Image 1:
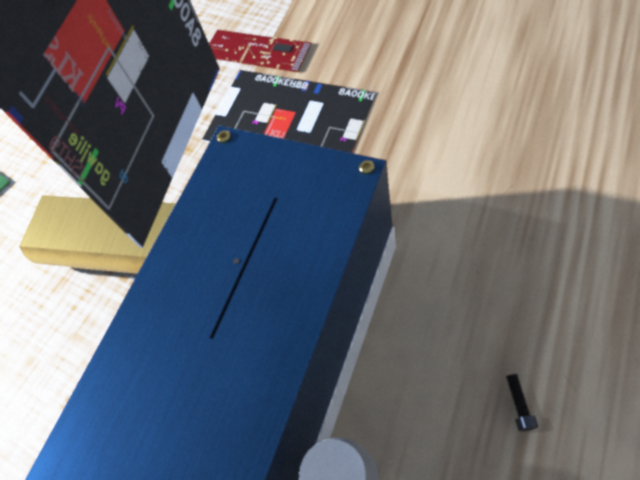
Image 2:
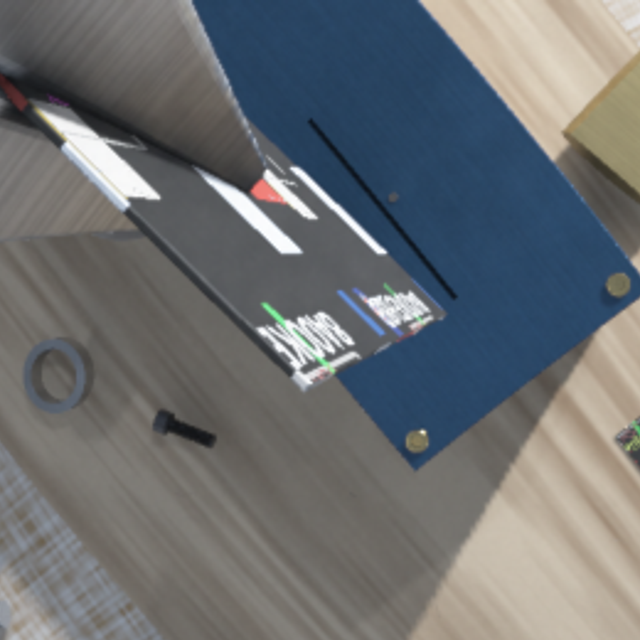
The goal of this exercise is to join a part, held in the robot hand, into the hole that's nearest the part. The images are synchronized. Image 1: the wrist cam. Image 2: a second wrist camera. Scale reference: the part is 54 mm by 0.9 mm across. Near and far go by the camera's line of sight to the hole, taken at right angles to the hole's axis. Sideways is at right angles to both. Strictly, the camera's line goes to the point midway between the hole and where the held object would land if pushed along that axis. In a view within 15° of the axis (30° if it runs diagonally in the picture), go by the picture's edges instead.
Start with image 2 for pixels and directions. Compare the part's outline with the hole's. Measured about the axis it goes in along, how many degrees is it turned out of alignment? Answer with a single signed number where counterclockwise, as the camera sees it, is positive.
+6 degrees
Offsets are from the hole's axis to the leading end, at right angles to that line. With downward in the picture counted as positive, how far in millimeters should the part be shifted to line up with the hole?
-3 mm
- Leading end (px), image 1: x=183, y=151
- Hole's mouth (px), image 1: x=245, y=264
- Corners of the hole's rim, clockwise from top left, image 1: x=273, y=199, x=277, y=200, x=214, y=336, x=210, y=335
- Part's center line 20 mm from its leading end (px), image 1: x=148, y=95
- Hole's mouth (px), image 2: x=381, y=207
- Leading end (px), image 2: x=331, y=203
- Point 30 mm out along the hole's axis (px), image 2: x=353, y=199
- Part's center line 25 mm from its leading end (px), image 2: x=288, y=194
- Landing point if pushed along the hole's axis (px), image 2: x=391, y=217
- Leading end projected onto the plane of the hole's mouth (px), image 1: x=248, y=255
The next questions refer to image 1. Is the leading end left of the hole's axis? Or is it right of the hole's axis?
Right
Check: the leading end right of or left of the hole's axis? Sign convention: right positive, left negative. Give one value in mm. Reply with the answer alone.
3
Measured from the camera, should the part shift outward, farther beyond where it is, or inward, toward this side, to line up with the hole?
Inward
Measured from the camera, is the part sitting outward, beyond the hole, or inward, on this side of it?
Outward
